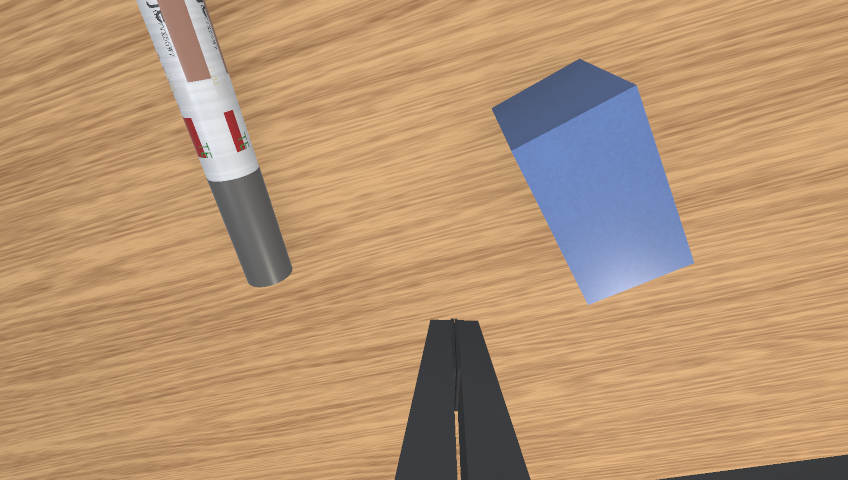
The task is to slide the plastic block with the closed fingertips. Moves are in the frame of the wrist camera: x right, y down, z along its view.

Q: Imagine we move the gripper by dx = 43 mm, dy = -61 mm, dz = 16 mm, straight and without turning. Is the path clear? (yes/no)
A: no

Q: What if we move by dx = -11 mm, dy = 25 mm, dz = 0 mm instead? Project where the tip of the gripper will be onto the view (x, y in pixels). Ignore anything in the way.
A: (418, 420)

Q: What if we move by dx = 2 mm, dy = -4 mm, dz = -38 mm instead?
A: (472, 359)

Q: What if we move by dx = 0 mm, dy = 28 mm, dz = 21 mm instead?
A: (449, 403)

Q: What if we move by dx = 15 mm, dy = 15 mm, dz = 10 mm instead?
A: (495, 378)

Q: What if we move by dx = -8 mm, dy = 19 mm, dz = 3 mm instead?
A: (427, 395)

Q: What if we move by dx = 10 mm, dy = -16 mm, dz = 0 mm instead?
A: (483, 288)
